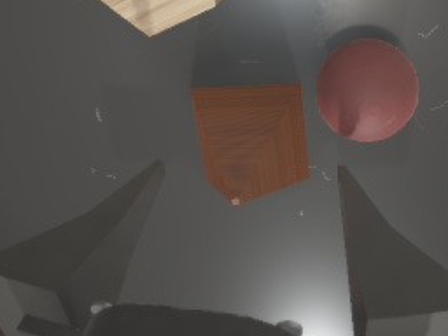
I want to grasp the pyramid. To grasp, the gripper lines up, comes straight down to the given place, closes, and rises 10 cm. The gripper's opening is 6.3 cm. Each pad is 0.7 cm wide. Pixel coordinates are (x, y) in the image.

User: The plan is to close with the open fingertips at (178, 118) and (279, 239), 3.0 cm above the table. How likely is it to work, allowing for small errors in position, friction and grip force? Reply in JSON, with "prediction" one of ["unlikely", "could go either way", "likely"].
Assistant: {"prediction": "could go either way"}
